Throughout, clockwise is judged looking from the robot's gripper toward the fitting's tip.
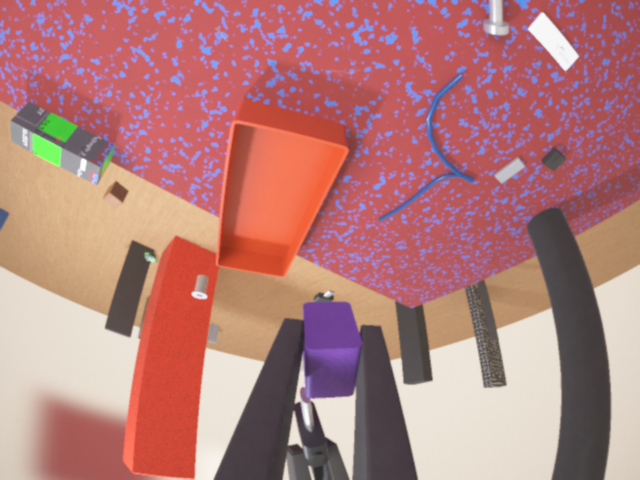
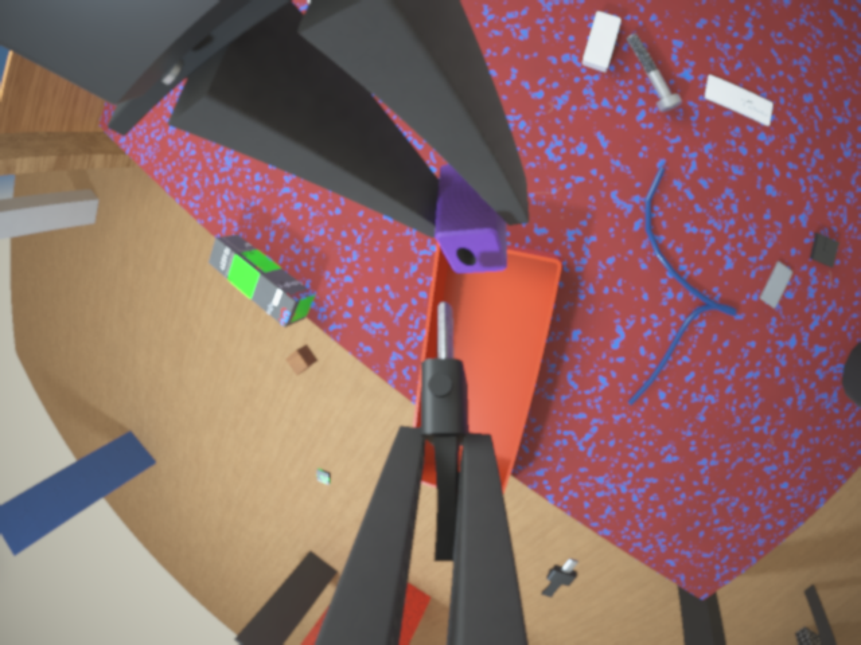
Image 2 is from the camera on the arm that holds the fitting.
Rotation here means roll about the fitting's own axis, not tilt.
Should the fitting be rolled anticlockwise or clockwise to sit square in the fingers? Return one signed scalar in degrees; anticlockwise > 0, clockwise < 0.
-7
